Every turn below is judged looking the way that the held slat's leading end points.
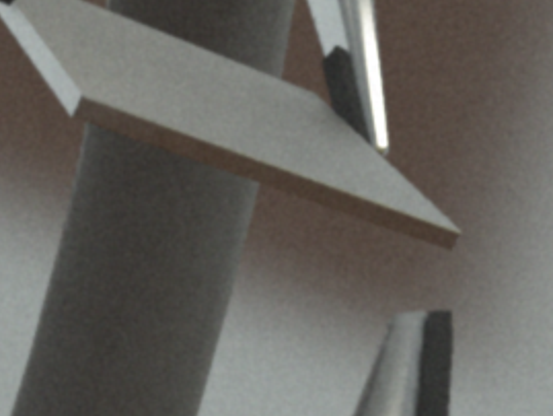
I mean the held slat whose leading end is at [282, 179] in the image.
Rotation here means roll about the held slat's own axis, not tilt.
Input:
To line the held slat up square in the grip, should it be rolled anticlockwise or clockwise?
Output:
anticlockwise
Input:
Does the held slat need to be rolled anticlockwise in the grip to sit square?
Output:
yes
